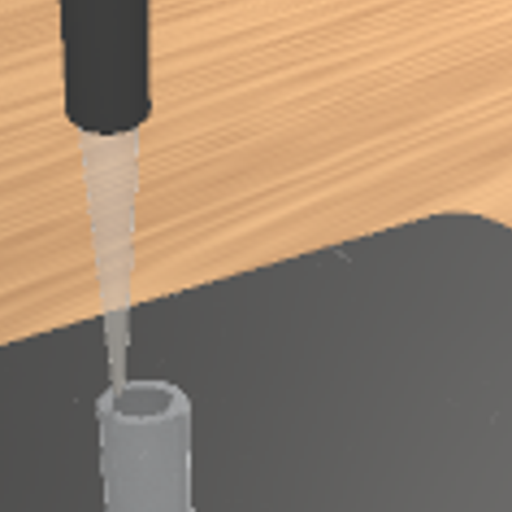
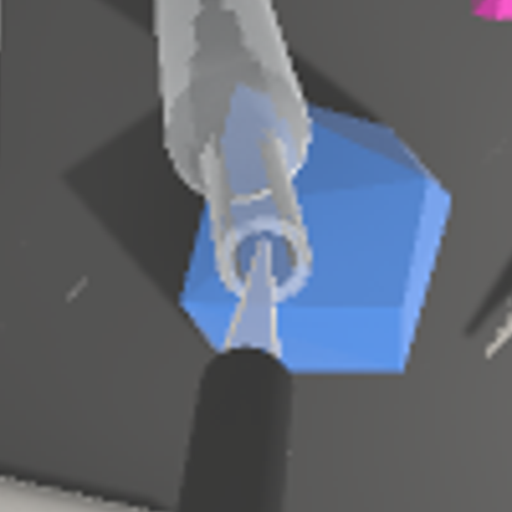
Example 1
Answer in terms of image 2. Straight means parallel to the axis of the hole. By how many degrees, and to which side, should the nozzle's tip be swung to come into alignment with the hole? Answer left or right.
7.2 degrees, left
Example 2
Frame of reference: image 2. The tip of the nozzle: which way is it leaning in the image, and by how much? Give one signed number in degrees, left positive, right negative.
-7.2°
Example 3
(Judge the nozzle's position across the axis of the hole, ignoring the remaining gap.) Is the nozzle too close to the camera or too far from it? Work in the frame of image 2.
Too close
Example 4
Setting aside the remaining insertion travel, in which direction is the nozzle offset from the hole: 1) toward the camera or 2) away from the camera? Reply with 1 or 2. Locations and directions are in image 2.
1
